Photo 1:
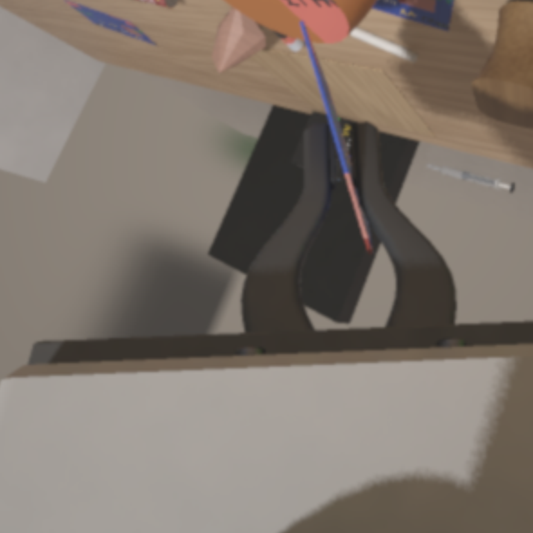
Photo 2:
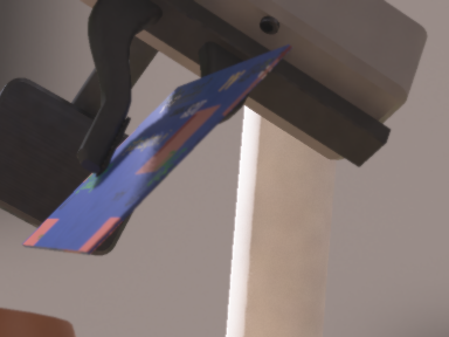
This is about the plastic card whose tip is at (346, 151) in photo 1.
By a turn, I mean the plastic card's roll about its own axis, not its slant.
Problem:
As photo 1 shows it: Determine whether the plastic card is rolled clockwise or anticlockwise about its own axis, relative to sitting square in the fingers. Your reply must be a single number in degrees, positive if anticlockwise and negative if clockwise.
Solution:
+14

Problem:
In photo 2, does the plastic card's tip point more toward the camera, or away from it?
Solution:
toward

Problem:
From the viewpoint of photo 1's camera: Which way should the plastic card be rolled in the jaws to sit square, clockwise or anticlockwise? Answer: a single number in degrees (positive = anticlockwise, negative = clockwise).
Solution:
-14
